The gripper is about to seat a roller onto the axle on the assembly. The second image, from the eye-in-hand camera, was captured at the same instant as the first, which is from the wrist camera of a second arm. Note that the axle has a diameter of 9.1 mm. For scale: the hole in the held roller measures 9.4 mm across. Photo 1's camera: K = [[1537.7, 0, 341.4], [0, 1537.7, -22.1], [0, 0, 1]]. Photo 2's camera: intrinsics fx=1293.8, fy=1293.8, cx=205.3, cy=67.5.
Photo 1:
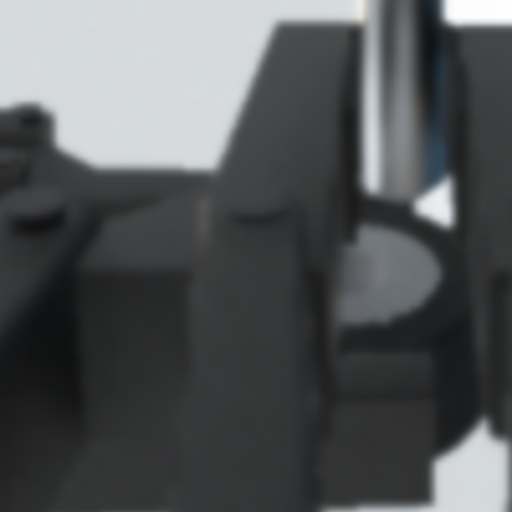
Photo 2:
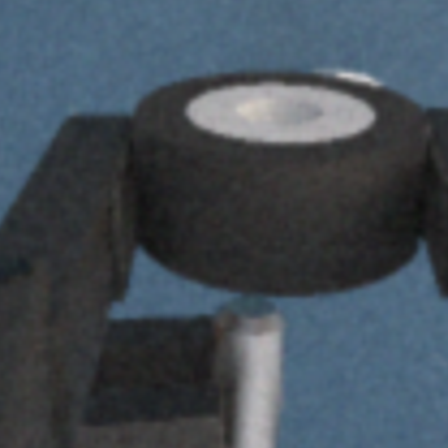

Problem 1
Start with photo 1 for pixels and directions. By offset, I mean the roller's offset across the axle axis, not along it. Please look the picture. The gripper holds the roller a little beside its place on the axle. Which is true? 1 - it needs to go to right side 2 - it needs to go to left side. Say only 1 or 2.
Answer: 1

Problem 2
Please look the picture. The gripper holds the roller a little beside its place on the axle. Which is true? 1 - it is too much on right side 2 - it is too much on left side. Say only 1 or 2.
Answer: 2

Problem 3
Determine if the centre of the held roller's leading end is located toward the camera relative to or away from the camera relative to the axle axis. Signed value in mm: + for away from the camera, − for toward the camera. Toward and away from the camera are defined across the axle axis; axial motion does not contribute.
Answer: +2.2

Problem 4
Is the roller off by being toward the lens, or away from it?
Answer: Away from the lens, 2.2 mm.

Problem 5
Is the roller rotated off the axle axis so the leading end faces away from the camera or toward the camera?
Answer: Away

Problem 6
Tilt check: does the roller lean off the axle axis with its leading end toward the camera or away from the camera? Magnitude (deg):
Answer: Away, 2°

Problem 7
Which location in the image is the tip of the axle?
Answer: (403, 187)

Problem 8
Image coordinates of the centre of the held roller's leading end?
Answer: (346, 271)

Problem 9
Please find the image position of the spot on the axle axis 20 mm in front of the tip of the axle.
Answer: (404, 344)

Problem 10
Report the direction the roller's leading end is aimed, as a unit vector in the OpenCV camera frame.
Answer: [-0.01, -0.93, -0.36]

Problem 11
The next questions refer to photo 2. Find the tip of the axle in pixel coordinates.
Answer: (251, 306)

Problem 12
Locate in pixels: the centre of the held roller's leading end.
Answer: (276, 237)

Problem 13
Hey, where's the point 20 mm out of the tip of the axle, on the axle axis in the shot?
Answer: (261, 150)

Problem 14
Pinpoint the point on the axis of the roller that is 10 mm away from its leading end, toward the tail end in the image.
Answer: (279, 154)

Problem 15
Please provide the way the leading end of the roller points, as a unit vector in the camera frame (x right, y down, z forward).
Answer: [-0.01, 0.96, 0.27]

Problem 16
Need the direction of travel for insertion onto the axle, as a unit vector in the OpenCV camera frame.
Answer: [-0.05, 0.96, 0.27]

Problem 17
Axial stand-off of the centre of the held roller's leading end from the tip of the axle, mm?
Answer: 11.8 mm

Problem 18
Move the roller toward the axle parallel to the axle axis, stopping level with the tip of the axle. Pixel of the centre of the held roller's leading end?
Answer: (269, 331)

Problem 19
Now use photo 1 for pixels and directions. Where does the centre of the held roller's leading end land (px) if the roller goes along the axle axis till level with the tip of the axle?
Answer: (344, 177)
